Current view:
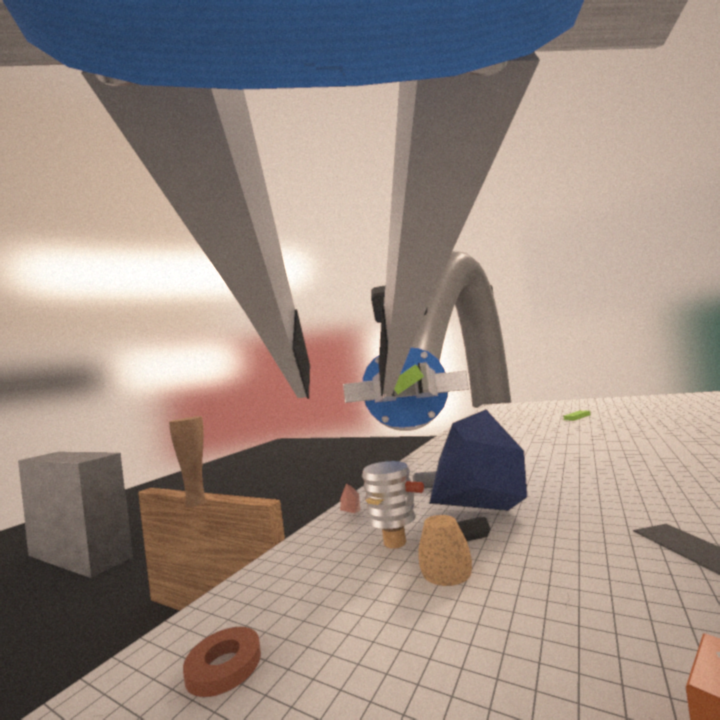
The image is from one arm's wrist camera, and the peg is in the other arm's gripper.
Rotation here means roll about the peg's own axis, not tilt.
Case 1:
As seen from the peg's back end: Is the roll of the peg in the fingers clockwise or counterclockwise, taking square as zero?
clockwise
